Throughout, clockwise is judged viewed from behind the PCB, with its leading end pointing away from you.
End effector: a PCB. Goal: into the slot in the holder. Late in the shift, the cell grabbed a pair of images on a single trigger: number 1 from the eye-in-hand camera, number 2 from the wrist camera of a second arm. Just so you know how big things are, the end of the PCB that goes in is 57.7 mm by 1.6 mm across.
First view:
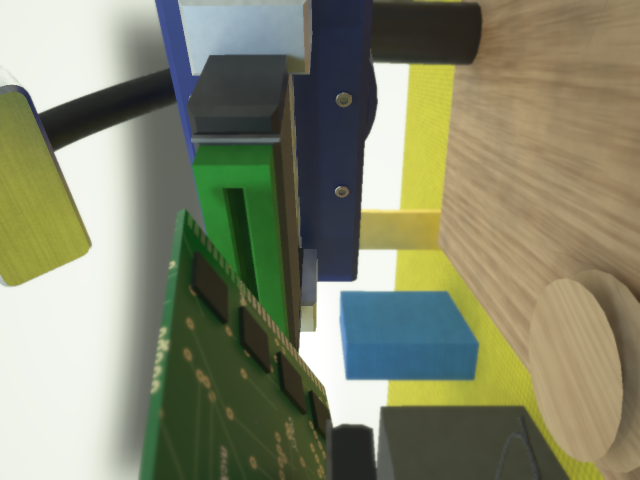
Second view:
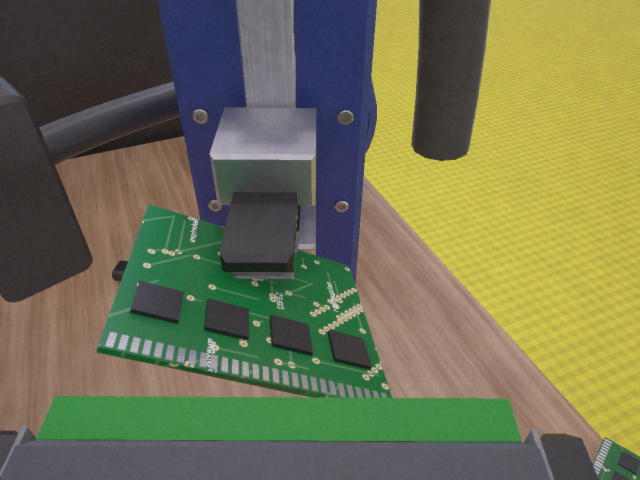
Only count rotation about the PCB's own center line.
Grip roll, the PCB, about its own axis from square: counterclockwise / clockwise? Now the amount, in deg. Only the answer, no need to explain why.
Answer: 25° counterclockwise

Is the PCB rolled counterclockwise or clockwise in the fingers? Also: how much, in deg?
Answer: 25° counterclockwise
